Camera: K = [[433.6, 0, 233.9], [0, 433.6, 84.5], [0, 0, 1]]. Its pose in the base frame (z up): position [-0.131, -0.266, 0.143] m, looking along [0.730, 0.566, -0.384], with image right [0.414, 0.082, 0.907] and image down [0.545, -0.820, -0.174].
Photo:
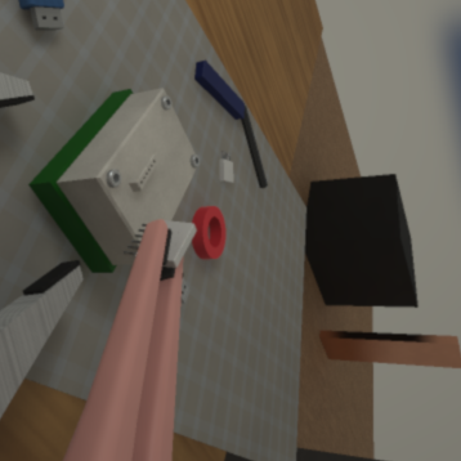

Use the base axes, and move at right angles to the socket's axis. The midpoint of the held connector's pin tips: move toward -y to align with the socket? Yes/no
no
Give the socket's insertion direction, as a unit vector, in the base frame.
[0.00, 0.00, -1.00]
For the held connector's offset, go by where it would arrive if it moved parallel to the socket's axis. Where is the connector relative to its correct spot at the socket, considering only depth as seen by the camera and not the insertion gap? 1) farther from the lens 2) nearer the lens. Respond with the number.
2
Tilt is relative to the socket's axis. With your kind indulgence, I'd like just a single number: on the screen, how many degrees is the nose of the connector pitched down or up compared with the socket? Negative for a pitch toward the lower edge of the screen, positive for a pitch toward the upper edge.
+7.8°
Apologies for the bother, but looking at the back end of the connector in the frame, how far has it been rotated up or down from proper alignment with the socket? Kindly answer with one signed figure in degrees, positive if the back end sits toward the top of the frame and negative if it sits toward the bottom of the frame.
-7.8°
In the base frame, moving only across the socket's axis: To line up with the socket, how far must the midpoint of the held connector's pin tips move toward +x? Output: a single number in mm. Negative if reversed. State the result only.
5.3
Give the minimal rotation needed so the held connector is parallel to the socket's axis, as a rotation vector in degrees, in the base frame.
[-7, -3, 0]
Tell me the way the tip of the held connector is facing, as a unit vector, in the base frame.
[-0.04, 0.13, -0.99]
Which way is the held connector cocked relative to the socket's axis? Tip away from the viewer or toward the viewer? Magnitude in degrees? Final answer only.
0.5° away
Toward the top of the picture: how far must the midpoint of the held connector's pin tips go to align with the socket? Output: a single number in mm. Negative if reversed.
24.3
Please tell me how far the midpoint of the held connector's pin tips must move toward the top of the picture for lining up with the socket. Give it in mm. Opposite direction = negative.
24.3
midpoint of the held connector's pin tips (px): (133, 238)
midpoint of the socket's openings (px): (148, 172)
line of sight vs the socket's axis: 54.8°
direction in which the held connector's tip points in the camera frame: [-0.91, 0.04, 0.42]
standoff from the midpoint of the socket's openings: 3.9 mm
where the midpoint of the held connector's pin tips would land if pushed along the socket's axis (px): (125, 238)
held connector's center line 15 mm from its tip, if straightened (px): (168, 236)
